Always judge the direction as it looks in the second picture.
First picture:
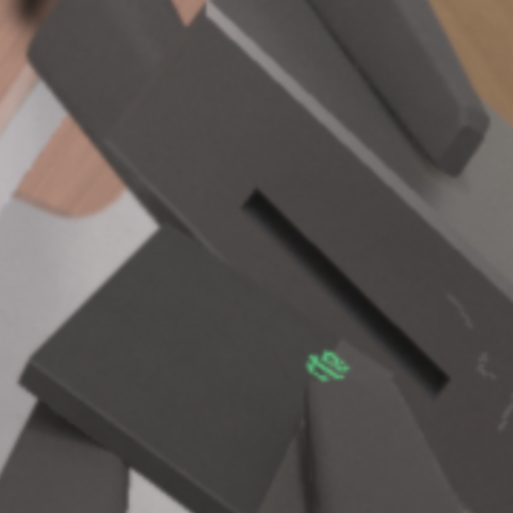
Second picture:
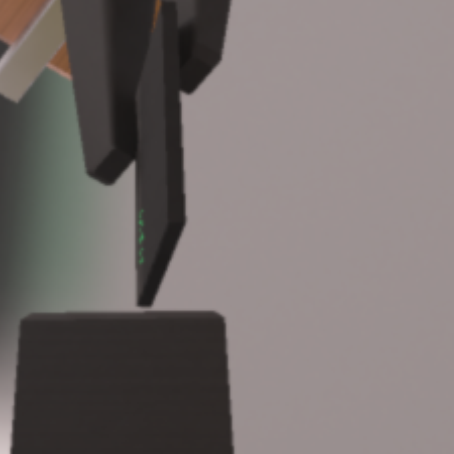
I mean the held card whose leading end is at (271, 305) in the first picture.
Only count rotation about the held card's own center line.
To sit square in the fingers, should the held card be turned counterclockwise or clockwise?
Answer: clockwise

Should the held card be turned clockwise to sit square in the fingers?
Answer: yes
